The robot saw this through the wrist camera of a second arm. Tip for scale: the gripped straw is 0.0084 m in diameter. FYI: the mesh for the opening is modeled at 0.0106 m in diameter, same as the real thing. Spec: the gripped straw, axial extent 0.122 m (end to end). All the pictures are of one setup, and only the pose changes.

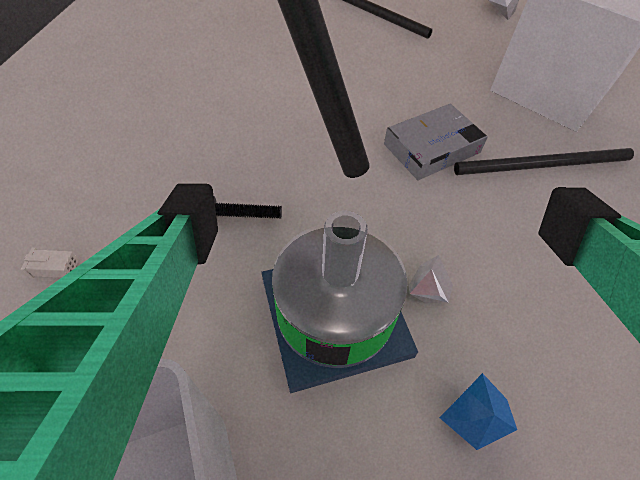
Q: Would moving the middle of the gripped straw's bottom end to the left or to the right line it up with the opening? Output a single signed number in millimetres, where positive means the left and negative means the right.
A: 0.9

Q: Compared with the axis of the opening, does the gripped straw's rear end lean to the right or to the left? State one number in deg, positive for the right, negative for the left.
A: -20
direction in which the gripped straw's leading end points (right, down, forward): [0.31, 0.59, 0.74]

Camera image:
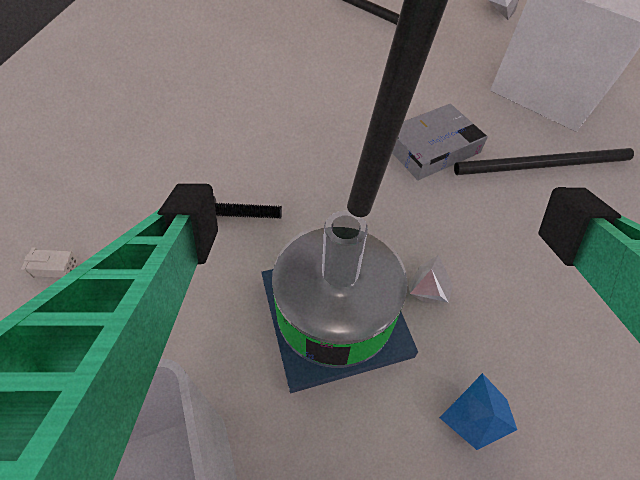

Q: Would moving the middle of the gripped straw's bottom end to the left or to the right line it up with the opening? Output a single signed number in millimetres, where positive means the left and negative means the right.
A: 3.5

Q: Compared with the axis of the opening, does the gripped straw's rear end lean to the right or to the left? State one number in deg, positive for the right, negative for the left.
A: 5
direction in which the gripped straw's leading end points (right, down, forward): [-0.12, 0.50, 0.86]

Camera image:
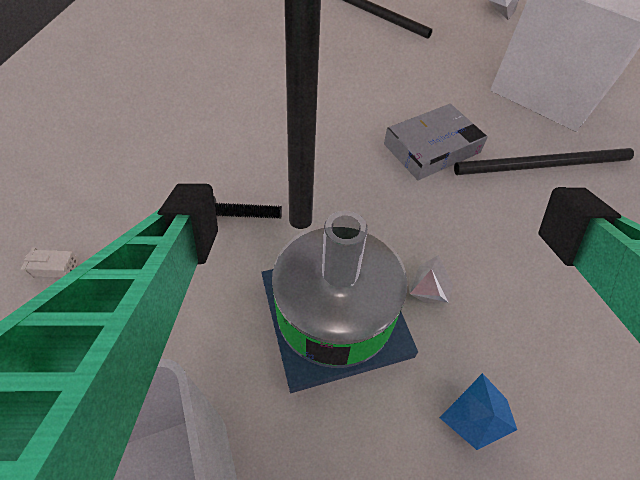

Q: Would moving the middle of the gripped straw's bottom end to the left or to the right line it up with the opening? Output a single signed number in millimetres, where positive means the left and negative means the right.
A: -16.4

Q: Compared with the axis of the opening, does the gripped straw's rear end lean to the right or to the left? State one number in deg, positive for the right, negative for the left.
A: 1
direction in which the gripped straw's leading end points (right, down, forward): [-0.05, 0.64, 0.77]

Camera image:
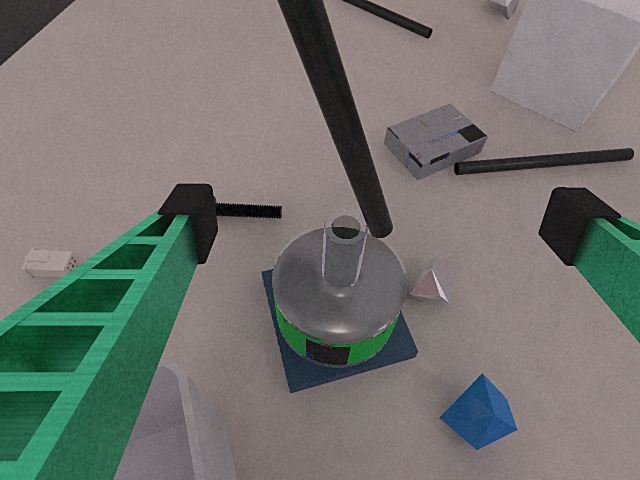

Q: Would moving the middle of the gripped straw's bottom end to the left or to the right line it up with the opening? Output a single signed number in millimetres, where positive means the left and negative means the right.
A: 12.2

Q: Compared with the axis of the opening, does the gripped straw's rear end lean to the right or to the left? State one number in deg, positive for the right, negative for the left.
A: -19
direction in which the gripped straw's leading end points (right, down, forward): [0.30, 0.52, 0.80]

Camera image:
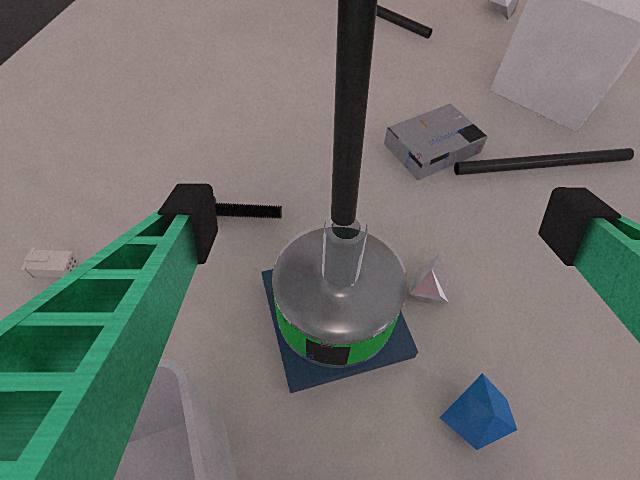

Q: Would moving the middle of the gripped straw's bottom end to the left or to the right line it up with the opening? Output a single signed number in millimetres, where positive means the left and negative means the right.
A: -1.4

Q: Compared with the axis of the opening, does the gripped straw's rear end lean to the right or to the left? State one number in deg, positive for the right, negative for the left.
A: -2
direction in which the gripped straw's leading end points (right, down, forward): [-0.01, 0.63, 0.78]

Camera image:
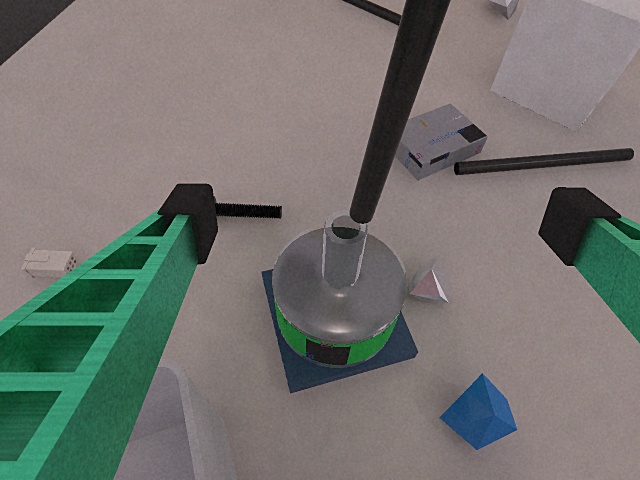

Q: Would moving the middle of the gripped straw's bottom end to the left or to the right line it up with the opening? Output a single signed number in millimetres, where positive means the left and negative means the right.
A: 4.6

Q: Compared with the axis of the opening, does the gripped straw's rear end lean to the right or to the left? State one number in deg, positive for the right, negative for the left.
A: 5
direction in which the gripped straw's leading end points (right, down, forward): [-0.11, 0.50, 0.86]
